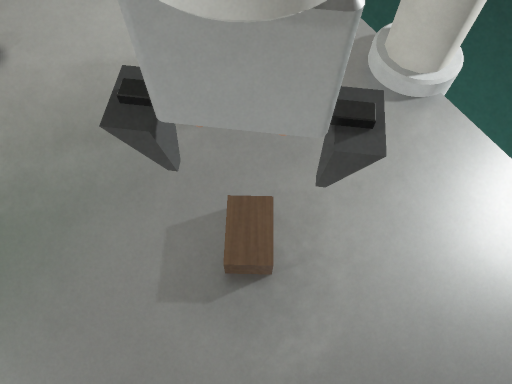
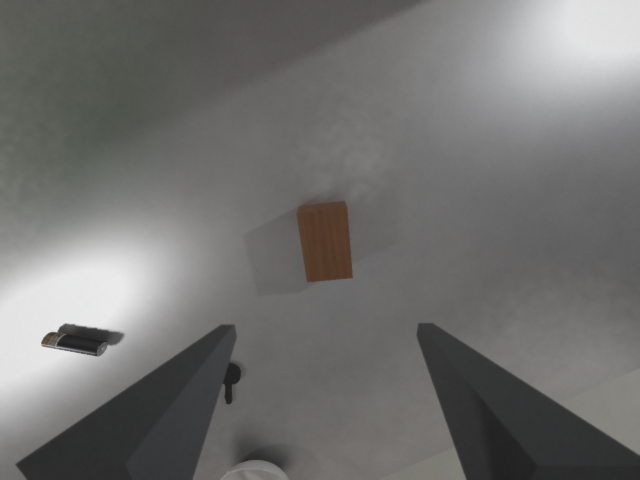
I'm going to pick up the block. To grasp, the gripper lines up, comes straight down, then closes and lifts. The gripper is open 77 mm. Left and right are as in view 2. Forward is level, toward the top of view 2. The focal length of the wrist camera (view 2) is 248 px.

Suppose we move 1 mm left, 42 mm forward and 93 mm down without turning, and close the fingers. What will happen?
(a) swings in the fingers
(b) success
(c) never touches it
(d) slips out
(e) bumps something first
c

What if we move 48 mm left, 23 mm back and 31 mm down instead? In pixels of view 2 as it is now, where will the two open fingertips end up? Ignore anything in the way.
(175, 323) and (308, 322)

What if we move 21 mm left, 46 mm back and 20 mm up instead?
(183, 452) and (367, 452)

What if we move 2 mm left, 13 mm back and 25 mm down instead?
(249, 316) and (393, 315)

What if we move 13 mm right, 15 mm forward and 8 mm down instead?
(268, 290) and (446, 289)
